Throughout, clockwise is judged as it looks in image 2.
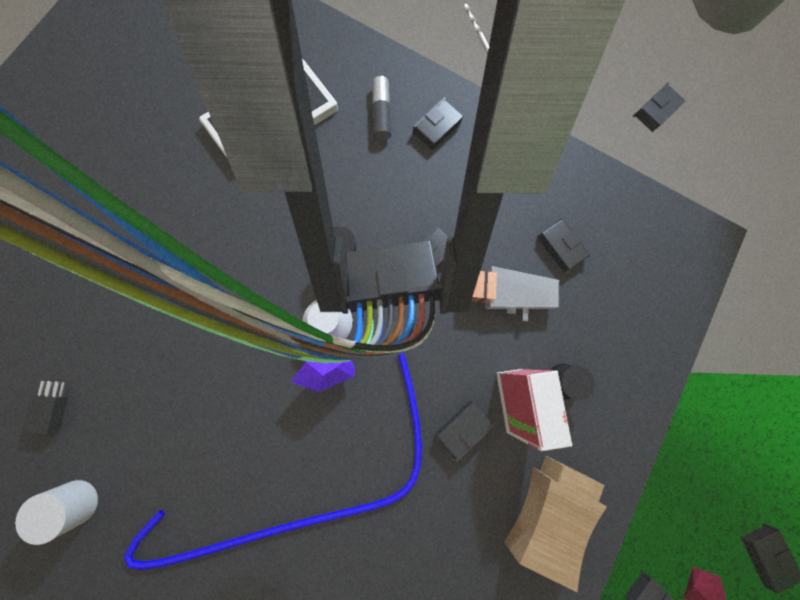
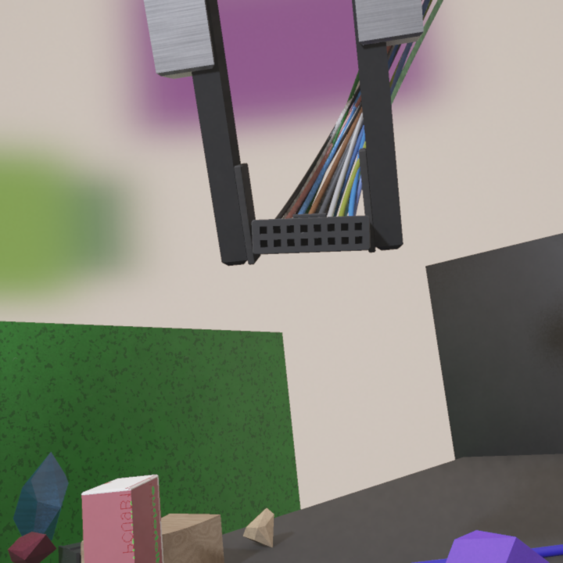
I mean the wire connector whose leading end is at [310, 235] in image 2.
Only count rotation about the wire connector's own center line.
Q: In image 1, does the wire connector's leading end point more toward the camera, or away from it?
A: Away
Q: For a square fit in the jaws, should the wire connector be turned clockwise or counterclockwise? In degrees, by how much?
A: Counterclockwise, 4°
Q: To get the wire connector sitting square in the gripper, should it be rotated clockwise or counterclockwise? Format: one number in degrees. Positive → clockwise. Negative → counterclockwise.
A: -4
